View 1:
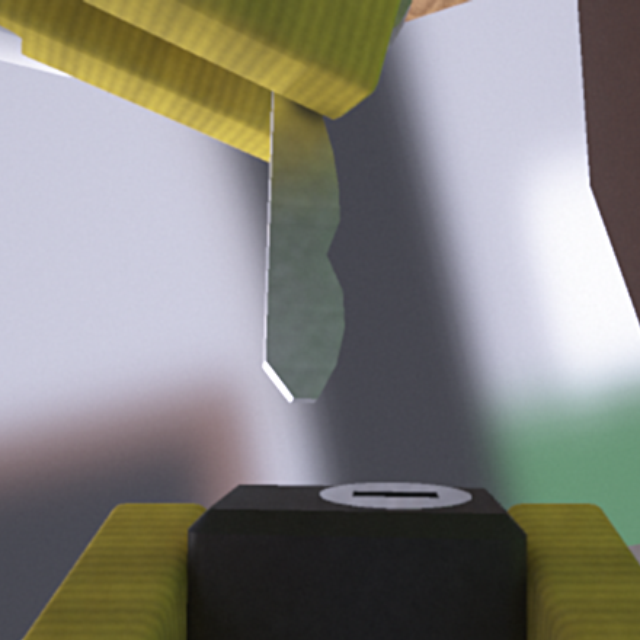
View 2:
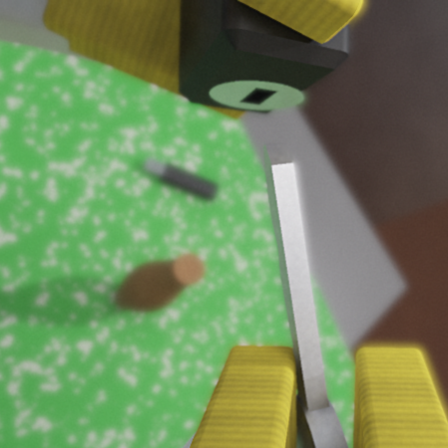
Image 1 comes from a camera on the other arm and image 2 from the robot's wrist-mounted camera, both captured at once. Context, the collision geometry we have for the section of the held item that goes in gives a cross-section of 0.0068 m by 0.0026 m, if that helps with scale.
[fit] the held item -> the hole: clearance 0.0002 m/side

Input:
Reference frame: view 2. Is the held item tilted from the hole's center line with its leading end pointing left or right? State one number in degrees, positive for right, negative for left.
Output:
-9.5
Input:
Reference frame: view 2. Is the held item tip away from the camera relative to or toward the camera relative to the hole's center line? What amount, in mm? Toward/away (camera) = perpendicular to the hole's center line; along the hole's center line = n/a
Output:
toward, 8 mm
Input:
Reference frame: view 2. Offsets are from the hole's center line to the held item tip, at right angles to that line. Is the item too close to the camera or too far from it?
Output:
Too close
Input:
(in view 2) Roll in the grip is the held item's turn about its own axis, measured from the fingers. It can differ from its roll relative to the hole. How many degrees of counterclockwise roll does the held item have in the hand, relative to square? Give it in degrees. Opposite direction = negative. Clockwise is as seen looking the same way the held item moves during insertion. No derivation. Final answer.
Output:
-15.8
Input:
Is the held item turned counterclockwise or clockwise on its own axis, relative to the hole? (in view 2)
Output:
counterclockwise
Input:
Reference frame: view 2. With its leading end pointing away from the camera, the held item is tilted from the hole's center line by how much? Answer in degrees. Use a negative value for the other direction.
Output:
-3.0
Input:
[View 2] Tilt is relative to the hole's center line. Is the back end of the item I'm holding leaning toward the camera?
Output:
No.
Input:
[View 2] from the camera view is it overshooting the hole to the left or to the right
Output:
to the right
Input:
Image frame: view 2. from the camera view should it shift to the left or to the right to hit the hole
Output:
to the left
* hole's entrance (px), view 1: (395, 494)
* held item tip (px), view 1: (303, 400)
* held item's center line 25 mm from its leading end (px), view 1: (309, 128)
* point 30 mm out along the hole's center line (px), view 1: (398, 143)
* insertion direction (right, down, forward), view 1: [-0.01, 1.00, -0.02]
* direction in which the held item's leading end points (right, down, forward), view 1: [-0.01, 0.98, -0.19]
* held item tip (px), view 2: (274, 143)
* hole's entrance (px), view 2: (257, 96)
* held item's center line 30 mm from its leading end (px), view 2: (309, 383)
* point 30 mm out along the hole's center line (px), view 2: (254, 317)
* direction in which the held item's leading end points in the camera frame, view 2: [-0.14, -0.99, -0.06]
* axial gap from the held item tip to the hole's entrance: 8 mm
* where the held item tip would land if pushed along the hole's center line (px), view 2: (275, 78)
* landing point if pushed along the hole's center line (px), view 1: (302, 494)
